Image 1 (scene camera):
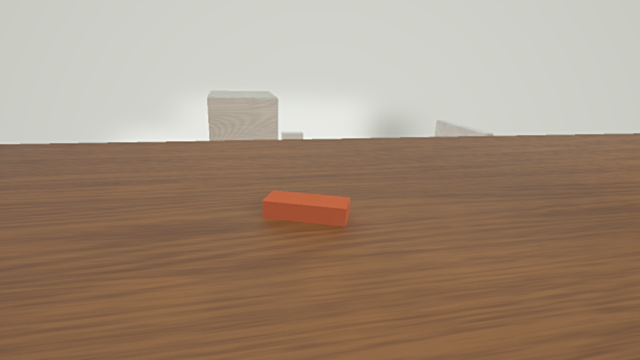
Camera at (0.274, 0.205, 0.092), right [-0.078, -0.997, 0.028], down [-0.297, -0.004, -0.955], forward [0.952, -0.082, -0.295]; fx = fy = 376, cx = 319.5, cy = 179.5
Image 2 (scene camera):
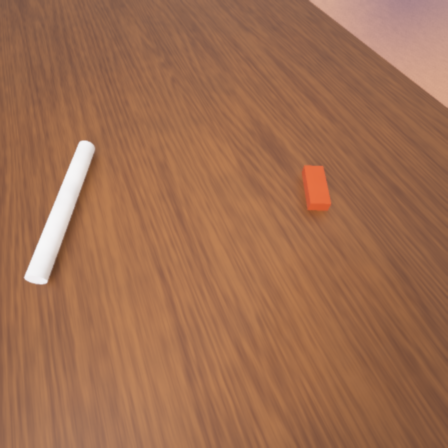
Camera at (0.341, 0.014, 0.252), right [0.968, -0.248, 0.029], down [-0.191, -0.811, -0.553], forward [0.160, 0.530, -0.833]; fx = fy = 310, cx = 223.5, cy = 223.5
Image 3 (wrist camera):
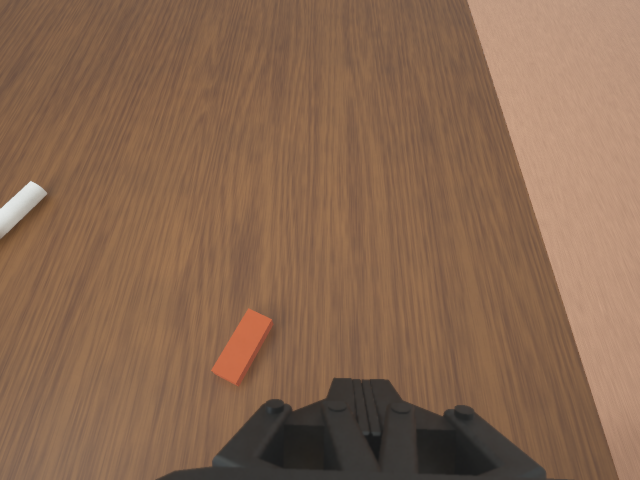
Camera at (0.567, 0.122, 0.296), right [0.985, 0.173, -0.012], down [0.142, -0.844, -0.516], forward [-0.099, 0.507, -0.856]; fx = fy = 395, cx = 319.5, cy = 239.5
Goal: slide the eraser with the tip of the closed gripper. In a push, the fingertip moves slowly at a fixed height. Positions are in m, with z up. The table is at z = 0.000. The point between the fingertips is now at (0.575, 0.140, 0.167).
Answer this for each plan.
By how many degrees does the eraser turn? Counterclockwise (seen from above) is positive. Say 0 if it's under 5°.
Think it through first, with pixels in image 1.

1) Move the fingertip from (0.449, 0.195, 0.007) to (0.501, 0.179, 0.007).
Center of mass: (307, 207)
Path: (308, 237) to (329, 201)
Looking along the push, its line passes 0.012 m right of the center of mass.
Pushing on the right turns it counterclockwise.
Answer: 65
